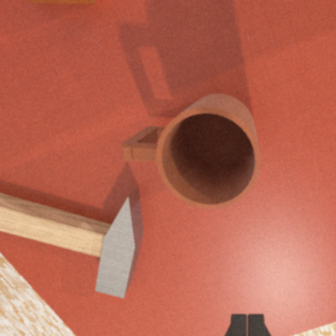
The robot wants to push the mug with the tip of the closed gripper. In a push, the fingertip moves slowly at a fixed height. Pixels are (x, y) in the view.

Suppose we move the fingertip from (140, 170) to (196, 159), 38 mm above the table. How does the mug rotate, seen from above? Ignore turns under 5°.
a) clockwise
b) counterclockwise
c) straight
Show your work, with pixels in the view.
In the view, it goes mostly right.
The center of mass is at (207, 142).
The push's line passes below the center of mass.
Pushing right, below the center of mass, turns it counterclockwise.
Answer: b
